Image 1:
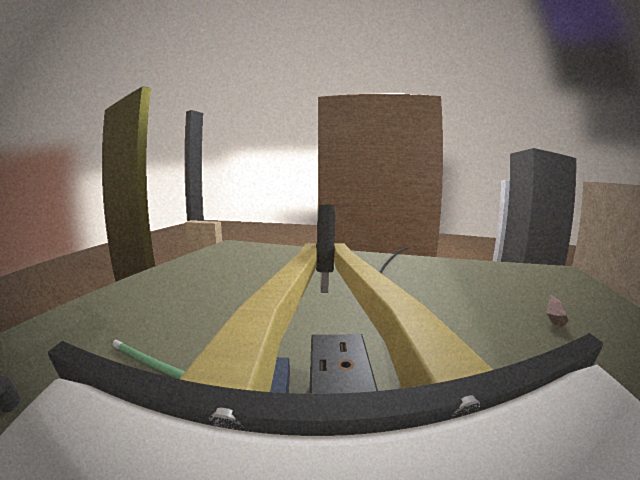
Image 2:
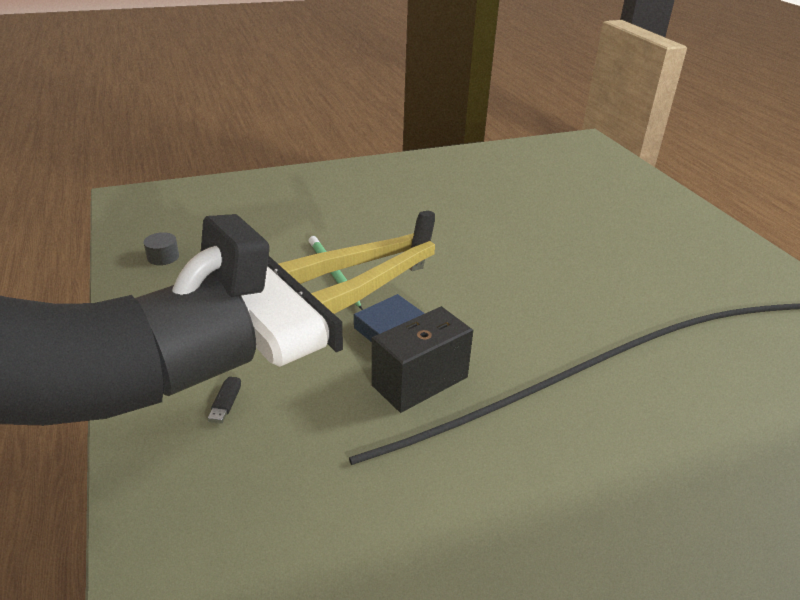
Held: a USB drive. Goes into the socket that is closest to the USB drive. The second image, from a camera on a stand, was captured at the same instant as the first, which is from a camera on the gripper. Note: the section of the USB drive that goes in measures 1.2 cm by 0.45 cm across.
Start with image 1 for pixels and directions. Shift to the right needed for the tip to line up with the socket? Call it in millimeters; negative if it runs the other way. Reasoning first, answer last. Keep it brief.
Tip at (324, 290), socket at (322, 365)
Gap along the axis ≈ 57.8 mm
Pushed straight in, it lands at (323, 364)
Its miss has a component of 0.1 px to the right
Scale that way ≈ 1.46 px/mm
Offset = 0.1 / 1.46 = 0.1 mm
Answer: -0.1
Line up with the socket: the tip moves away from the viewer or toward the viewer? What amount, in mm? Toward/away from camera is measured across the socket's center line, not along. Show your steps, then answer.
Image 1: tip at (324, 290), socket at (322, 365)
Image 2: tip at (415, 268), socket at (412, 325)
Let g be the gap along the axis, d the offset away from image 1's camera, and s the offset to the right in image 1
s ≈ 0.1 mm
In image 1 it looks 43.4 mm out along the axis: 0.75 g + 0.66 d = 43.4
In image 2 it looks 0.1 mm across the axis (right is positive): 0.78 d + 0.62 s = 0.1
Solving: g = 57.8 mm, d = 0.0 mm
Answer: 0.0 mm
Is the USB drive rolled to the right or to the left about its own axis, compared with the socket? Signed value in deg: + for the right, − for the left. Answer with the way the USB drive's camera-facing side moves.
0
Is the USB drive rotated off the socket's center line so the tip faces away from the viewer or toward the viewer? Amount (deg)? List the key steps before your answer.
If it were straight, the USB drive would be seen about 66° from end-on
It's seen about 74° from end-on
Its top leans 74 - 66 = 8° away from the viewer, so its tip points toward the viewer
Answer: 8° toward
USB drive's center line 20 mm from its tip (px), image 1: (325, 256)
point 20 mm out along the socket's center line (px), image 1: (323, 342)
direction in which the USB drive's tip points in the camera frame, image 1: [-0.02, 1.00, 0.07]
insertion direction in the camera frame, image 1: [-0.01, 0.97, 0.22]
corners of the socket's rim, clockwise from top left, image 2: (405, 326), (416, 321), (420, 324), (408, 329)
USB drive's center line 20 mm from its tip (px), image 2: (420, 246)
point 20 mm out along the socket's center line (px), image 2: (413, 306)
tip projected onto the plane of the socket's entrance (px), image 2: (412, 325)
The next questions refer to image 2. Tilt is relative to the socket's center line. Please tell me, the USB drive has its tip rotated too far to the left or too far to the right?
Too far to the left.
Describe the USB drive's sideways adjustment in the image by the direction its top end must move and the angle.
Left, 7°
